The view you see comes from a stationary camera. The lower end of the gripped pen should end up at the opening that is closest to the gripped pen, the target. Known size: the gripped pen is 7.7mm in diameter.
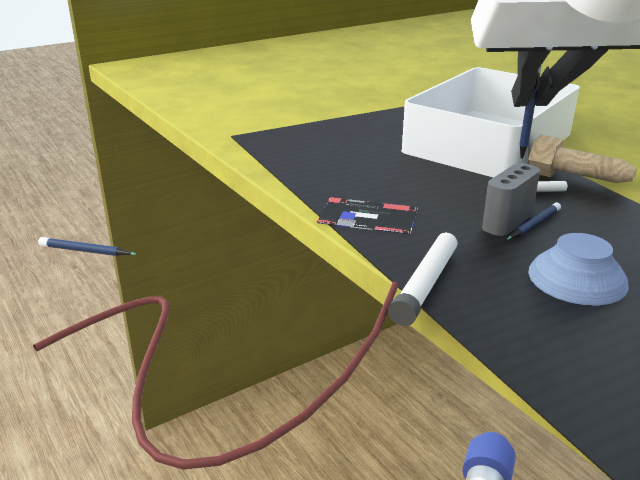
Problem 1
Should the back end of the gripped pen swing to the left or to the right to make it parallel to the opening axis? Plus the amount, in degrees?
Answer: 0.1° left
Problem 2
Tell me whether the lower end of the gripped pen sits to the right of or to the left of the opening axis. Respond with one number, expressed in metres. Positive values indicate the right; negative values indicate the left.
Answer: 0.0000
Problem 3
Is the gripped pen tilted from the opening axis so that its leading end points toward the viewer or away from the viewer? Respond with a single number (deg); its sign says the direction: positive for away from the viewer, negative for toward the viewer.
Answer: -0.1
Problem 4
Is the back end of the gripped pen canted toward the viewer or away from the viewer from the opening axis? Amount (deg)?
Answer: 0.1° away
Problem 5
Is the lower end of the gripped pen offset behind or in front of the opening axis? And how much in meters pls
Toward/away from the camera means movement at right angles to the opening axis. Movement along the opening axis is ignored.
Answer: Unclear from this view: somewhere between 0.0030 m in front and 0.0070 m behind. A closer look or another angle would help.
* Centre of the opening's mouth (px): (519, 172)
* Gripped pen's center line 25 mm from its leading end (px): (525, 135)
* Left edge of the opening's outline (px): (514, 171)
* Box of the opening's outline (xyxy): [514, 170, 524, 174]
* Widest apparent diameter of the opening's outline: 10 px
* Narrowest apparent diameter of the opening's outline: 4 px
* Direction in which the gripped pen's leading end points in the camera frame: [0.00, 0.87, 0.50]
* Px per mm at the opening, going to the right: 1.2
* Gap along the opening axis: 0.0095 m
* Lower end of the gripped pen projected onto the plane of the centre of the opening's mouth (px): (519, 172)
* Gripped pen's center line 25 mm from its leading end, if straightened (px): (525, 135)
